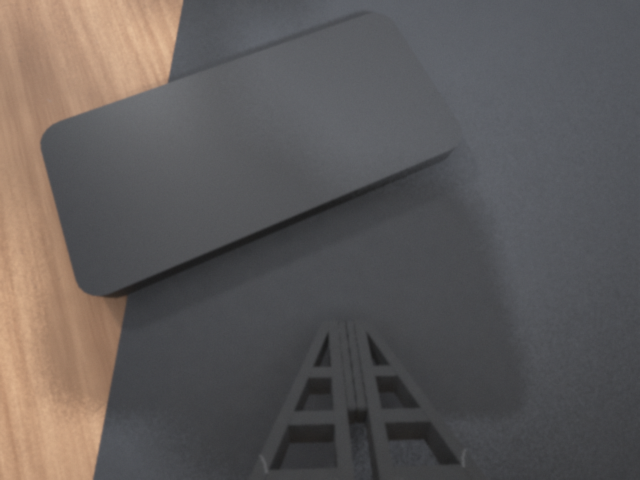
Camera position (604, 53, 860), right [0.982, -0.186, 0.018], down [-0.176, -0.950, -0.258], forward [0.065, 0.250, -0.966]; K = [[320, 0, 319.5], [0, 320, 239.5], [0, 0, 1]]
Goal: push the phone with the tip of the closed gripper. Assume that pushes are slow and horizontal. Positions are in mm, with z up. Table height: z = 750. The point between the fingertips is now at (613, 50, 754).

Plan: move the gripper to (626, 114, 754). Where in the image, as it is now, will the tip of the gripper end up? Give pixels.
(344, 145)

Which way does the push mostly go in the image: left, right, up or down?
up

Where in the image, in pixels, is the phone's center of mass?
(257, 141)

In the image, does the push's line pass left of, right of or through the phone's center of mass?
Right of it

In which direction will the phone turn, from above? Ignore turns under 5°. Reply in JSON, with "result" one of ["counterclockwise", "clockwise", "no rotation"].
{"result": "counterclockwise"}

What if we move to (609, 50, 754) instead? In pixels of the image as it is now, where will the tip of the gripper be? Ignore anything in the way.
(332, 330)

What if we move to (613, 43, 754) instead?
(350, 351)
